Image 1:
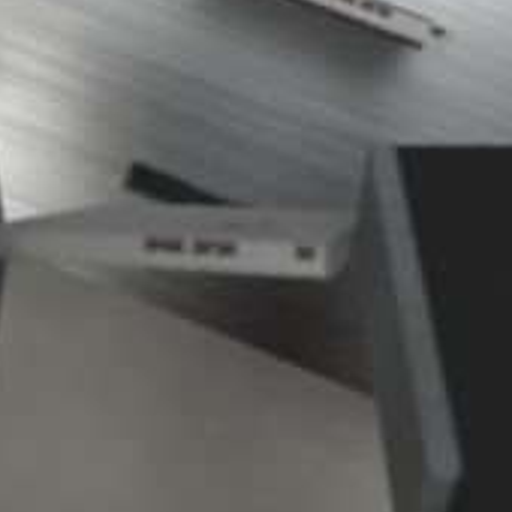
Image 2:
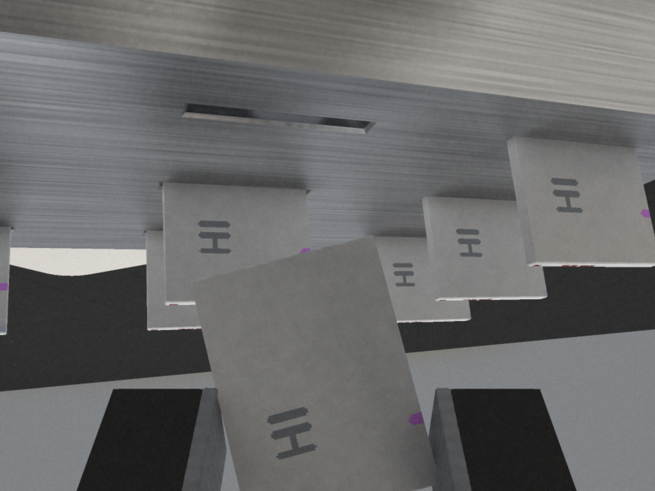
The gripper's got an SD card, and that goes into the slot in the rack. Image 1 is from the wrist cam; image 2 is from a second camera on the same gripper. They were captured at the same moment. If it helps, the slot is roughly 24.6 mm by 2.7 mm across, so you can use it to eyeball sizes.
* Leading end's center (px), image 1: [240, 218]
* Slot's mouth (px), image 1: [232, 217]
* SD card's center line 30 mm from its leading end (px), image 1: [152, 248]
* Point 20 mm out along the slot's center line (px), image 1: [225, 263]
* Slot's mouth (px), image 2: [282, 119]
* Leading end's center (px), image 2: [282, 258]
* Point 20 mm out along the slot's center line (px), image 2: [293, 268]
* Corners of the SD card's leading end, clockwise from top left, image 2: [190, 281], [373, 234], [371, 236], [193, 282]
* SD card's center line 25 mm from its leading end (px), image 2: [331, 451]
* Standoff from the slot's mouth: 17.7 mm
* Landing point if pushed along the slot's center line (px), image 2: [274, 132]
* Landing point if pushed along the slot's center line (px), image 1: [245, 184]
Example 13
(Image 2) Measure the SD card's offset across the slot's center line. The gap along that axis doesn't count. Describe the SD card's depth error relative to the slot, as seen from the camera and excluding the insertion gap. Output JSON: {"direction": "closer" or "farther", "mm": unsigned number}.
{"direction": "farther", "mm": 3.7}
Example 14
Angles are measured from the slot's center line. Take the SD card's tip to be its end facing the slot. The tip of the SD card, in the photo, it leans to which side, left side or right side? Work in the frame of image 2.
left
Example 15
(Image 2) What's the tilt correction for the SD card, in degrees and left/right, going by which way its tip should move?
10° right
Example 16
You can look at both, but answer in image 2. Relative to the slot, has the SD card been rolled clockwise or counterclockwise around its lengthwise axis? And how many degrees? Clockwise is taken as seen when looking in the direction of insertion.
Counterclockwise, 21°
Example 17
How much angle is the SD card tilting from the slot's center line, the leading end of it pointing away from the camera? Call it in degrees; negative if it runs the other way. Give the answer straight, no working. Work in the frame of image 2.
-7
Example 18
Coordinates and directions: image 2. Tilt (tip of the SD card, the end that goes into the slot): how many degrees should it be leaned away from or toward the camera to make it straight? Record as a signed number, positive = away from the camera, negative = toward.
7°
